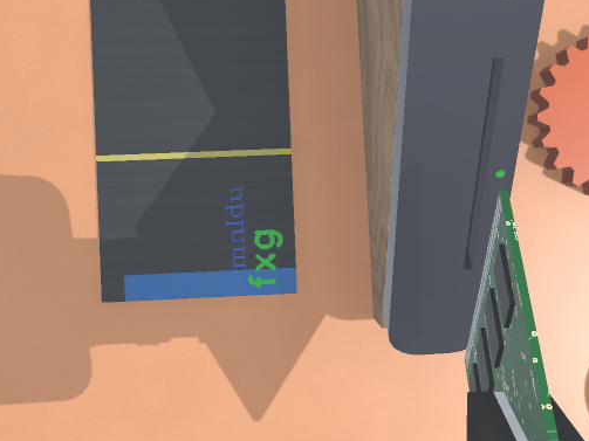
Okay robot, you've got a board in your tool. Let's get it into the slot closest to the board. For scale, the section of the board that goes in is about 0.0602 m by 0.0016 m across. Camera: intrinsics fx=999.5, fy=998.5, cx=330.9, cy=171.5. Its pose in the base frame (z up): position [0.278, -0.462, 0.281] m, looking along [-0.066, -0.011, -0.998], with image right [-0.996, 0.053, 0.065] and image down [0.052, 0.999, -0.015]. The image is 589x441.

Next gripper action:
Tilt the board's back end 4° to the right and 5° nearer to the camera, pivoting on its leading end. Move the board 5.7 mm to the right and 14.8 mm nearer to the camera. Then guide it straight in.
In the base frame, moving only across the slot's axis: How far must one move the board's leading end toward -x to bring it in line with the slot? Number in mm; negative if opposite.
1.2
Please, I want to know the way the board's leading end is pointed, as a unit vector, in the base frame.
[-0.05, -0.75, -0.66]
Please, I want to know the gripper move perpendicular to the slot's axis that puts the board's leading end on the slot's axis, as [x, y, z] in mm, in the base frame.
[-1.2, -11.6, 10.8]
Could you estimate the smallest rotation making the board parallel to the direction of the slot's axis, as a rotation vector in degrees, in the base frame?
[6, -2, 2]
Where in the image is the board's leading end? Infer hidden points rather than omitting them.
(483, 282)
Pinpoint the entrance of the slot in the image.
(481, 173)
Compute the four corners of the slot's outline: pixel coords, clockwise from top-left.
(492, 59), (504, 59), (472, 268), (463, 268)
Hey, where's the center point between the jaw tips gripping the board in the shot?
(506, 435)
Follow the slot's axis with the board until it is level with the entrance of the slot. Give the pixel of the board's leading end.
(469, 226)
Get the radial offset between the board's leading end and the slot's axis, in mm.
15.9 mm
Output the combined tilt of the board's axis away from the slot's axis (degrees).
6°
